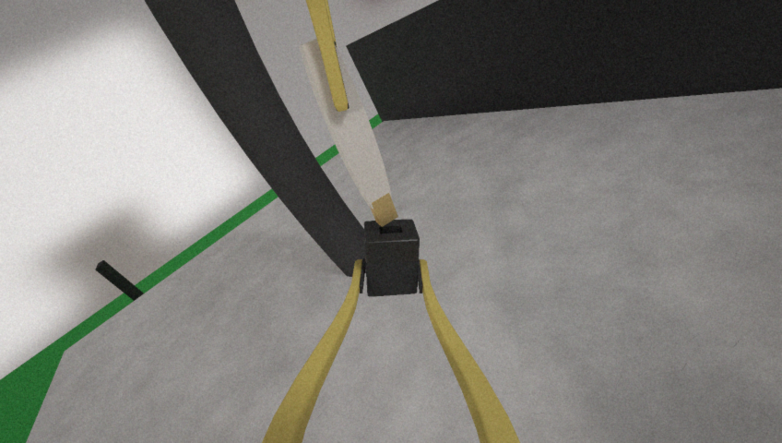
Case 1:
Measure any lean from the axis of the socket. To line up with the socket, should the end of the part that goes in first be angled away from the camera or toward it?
toward

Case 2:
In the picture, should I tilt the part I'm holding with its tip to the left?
Yes

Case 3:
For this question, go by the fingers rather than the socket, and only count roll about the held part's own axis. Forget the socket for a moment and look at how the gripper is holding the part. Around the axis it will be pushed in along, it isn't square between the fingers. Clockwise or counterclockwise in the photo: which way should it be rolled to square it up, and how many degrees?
clockwise, 22 degrees

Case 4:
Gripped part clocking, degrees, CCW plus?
+22°

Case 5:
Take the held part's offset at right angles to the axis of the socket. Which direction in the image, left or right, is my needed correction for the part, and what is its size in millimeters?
Right, 1 mm

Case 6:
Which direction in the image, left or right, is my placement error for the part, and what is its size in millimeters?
Left, 1 mm

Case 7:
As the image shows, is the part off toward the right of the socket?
No

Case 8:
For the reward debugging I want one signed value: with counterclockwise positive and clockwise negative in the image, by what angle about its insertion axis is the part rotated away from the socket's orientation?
23°
